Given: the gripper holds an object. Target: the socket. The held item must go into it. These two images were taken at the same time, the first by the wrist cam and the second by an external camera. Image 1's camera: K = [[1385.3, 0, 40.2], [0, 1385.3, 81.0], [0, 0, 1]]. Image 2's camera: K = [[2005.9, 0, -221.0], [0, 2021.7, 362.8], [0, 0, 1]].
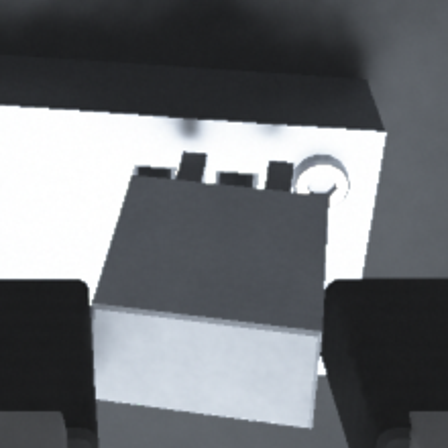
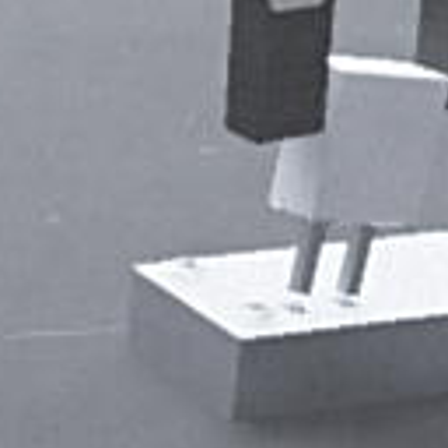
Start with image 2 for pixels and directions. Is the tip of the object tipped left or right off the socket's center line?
left
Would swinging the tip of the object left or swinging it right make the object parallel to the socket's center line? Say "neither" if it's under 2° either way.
right
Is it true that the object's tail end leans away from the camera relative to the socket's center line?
yes
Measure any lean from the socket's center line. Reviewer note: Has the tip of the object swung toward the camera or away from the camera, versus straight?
The tip has swung 7° toward the camera.
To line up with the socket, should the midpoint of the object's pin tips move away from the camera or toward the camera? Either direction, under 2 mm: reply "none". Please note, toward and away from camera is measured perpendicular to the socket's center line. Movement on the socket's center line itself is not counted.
away
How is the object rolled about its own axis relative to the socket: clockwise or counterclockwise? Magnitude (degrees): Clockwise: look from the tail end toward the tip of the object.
counterclockwise, 3°
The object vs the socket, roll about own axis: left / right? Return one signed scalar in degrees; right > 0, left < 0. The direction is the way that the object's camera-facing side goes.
3
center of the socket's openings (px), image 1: (194, 187)
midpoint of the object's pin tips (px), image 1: (237, 167)
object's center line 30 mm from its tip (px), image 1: (202, 365)
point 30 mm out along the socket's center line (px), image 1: (208, 376)
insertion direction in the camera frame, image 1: [0.06, -0.42, 0.90]
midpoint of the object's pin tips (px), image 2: (323, 293)
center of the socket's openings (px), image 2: (323, 304)
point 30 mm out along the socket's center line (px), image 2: (351, 87)
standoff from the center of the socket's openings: 3.5 mm
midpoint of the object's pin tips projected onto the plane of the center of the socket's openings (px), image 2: (320, 318)
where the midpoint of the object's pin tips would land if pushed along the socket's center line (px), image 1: (234, 149)
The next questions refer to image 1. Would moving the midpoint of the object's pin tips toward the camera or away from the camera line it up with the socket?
away
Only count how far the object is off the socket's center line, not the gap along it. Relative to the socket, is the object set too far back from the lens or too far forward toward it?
Too far forward toward the lens, 3.7 mm.
